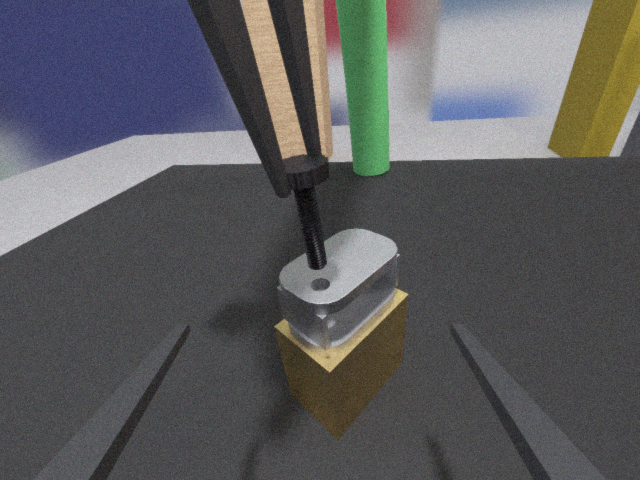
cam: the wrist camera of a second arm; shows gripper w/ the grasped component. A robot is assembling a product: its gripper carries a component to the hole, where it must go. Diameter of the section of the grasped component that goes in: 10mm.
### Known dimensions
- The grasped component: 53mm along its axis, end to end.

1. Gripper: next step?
Tilt the component's top 3° to the right, pivoting on its tip. Move the component 2.4 mm nearer to the camera. Then guide it straight in.

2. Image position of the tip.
(317, 264)

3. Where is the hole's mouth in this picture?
(320, 284)

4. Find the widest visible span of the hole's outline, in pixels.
20 px

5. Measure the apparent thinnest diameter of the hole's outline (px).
13 px

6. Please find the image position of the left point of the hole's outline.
(310, 285)

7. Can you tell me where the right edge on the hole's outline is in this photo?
(330, 283)

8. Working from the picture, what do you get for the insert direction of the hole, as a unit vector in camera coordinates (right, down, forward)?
[0.09, 0.85, 0.53]

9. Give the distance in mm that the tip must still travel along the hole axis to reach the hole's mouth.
11.3 mm

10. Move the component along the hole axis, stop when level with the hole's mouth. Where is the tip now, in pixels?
(319, 281)

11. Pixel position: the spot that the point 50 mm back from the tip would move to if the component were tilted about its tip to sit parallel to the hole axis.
(306, 169)

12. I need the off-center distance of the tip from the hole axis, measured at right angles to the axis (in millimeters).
2.4 mm
